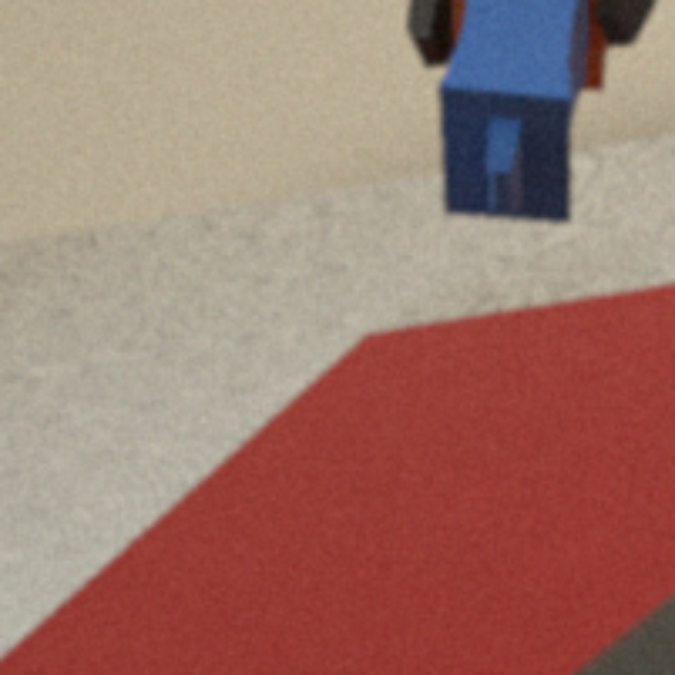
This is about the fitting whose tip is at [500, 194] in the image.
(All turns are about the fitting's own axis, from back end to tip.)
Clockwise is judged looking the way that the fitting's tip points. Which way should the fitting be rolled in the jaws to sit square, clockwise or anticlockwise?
Clockwise

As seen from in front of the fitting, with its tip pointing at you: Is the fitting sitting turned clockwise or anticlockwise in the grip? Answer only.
Clockwise
